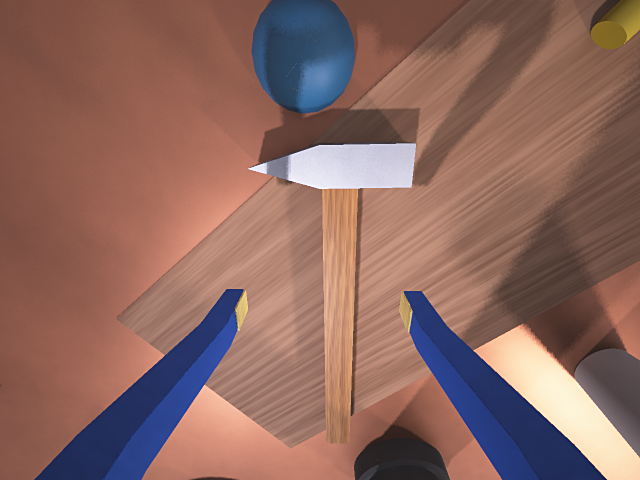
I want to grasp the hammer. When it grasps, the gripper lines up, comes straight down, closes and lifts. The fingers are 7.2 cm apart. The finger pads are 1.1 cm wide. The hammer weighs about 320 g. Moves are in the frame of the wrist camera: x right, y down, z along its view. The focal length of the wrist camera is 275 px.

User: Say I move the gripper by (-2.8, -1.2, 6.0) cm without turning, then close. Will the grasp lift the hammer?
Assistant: No

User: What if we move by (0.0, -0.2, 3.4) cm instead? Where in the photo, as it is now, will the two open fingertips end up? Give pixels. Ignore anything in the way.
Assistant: (262, 283) and (383, 285)

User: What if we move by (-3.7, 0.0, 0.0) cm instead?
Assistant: (168, 299) and (321, 301)

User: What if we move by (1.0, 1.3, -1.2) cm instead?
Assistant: (263, 336) and (432, 338)

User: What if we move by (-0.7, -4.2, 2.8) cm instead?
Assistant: (248, 215) and (373, 216)

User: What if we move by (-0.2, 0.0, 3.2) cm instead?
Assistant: (257, 287) and (380, 288)

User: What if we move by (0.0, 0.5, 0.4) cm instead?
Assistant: (249, 307) and (397, 308)

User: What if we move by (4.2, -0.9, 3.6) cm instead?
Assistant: (333, 271) and (453, 272)

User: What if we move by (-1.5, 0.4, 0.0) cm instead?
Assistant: (215, 307) and (367, 309)
